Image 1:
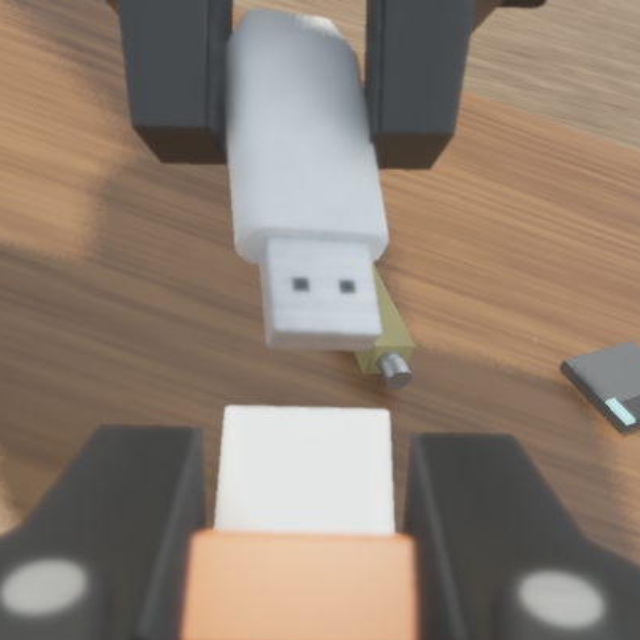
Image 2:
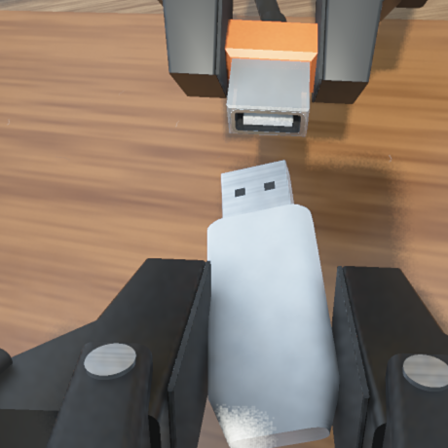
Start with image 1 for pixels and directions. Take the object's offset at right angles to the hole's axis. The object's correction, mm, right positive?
-1.7 mm

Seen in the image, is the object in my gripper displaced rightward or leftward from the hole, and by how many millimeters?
Rightward, 1.7 mm

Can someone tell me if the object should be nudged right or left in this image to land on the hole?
It should be nudged left.

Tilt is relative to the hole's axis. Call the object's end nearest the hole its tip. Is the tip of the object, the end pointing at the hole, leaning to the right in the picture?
Yes

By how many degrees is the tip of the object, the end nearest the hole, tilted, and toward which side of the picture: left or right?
7° to the right

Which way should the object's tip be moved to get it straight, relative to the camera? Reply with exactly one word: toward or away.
toward

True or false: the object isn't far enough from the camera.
False

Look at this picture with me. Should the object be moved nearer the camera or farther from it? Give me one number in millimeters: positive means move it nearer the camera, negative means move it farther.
+1.3 mm

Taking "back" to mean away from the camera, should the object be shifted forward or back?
forward
